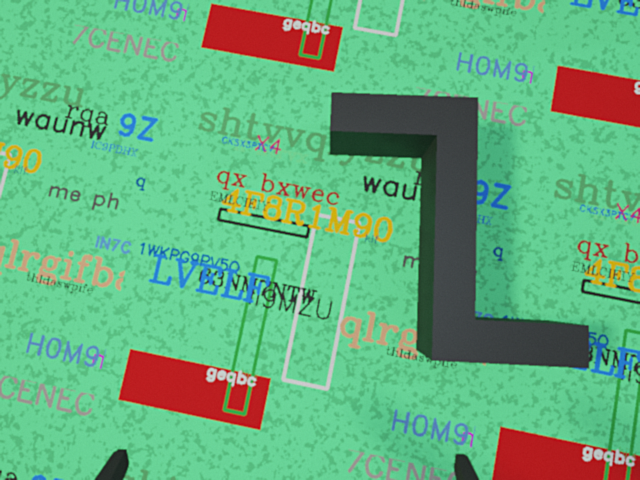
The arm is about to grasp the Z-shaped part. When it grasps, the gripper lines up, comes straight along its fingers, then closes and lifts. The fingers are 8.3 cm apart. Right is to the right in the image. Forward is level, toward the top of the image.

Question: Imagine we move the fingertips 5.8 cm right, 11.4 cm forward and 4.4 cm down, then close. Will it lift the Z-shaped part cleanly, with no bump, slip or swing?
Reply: No
